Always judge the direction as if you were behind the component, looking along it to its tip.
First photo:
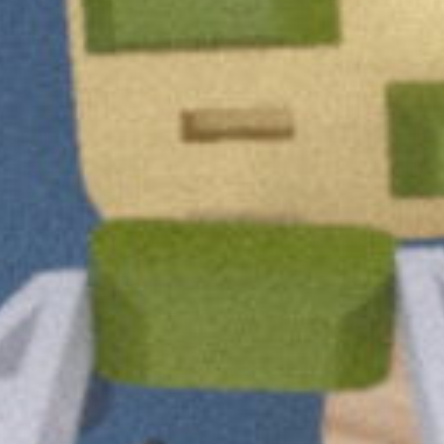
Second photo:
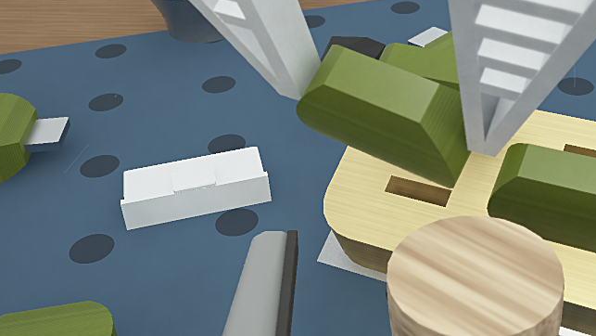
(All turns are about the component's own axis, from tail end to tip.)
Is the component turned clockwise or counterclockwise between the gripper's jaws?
clockwise
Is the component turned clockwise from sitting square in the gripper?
yes
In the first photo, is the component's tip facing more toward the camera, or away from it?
away
